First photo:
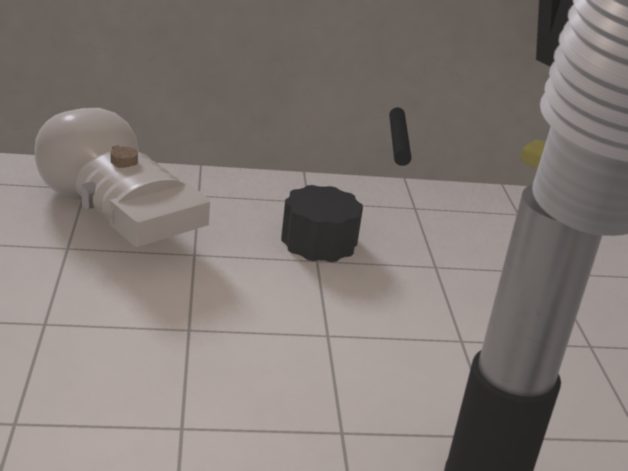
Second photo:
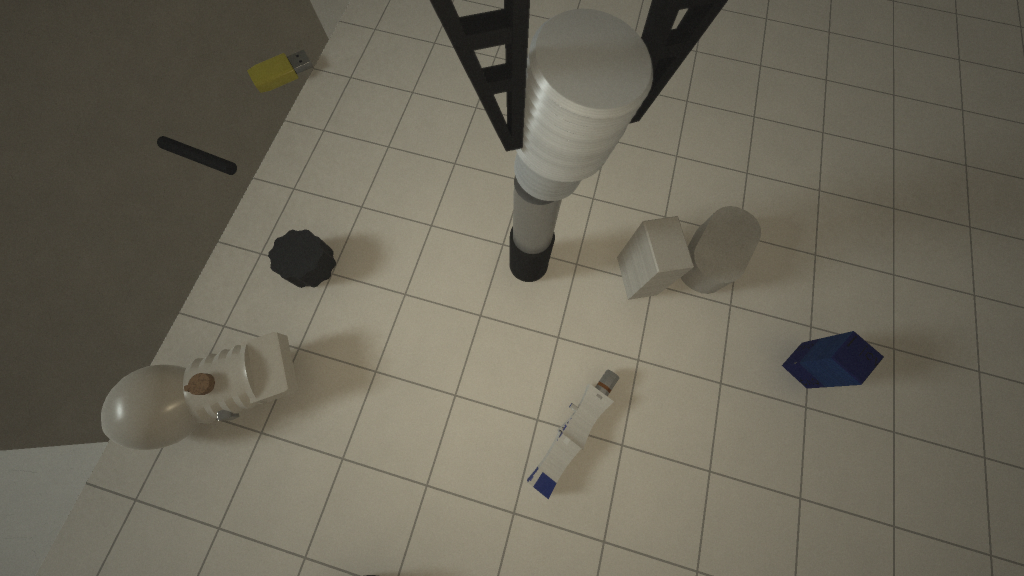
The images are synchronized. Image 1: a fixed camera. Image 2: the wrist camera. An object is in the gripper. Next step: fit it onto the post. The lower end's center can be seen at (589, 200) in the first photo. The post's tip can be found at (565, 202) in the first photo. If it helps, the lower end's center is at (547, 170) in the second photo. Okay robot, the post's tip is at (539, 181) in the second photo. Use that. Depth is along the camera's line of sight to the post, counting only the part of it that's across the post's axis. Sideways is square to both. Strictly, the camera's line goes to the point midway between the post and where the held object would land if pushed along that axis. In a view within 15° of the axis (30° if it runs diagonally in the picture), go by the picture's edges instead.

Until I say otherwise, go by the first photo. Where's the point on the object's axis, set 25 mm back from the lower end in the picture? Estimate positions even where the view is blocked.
(626, 98)

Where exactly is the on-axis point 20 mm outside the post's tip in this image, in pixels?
(589, 117)

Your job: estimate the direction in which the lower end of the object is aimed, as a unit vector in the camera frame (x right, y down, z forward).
[-0.10, 0.78, 0.62]

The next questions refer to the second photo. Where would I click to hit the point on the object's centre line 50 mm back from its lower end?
(593, 60)

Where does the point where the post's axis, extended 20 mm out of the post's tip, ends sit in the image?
(544, 147)

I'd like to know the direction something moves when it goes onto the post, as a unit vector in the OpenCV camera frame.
[-0.01, 0.29, 0.96]

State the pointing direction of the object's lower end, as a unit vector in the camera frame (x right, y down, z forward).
[-0.13, 0.24, 0.96]

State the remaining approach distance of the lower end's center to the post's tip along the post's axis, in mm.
2 mm

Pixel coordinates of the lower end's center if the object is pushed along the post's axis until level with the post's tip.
(547, 172)

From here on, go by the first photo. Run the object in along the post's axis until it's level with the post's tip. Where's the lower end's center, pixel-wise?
(587, 207)

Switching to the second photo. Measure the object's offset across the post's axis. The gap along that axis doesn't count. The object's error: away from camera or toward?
Away from the camera.

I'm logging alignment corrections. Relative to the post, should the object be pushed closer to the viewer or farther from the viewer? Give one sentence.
It should be pushed closer to the viewer.

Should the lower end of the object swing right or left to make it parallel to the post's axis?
right

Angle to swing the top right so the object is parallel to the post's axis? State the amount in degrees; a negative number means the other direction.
-7

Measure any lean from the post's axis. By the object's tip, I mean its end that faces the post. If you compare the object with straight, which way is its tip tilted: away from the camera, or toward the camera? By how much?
Away from the camera, 2 degrees

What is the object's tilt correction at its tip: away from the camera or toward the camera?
The tip needs 2° toward the camera.

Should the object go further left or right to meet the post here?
left

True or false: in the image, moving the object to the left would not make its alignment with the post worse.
True

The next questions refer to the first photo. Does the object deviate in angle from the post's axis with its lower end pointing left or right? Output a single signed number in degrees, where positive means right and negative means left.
-2
